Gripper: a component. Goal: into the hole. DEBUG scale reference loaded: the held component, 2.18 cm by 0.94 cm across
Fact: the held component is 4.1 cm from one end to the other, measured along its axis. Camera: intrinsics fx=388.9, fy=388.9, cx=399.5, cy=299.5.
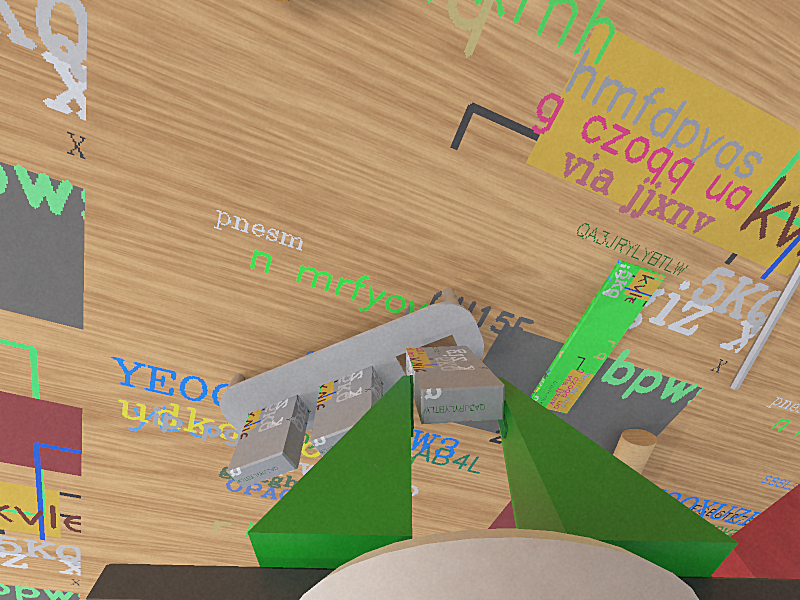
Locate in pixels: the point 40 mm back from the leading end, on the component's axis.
[462, 403]
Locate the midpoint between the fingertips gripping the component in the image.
[451, 380]
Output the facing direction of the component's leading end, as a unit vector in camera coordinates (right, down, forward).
[-0.08, -0.14, 0.99]
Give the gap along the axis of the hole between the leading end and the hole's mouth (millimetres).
3.6 mm
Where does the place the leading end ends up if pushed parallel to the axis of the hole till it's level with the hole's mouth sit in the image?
[434, 353]
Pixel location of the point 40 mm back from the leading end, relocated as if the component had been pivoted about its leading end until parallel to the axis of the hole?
[455, 450]
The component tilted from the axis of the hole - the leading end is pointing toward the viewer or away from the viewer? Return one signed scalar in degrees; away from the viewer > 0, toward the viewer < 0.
20
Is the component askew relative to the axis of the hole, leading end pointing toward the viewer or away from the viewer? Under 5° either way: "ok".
away
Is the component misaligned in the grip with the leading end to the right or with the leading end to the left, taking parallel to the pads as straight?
left
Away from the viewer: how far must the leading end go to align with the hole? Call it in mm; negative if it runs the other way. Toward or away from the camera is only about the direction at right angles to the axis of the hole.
0.6
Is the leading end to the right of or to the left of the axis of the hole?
right
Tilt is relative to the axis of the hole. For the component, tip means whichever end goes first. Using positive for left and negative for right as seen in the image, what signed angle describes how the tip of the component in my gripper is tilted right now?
6°
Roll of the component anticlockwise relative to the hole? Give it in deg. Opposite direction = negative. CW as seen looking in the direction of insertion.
-24
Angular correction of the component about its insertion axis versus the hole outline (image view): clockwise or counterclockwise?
counterclockwise
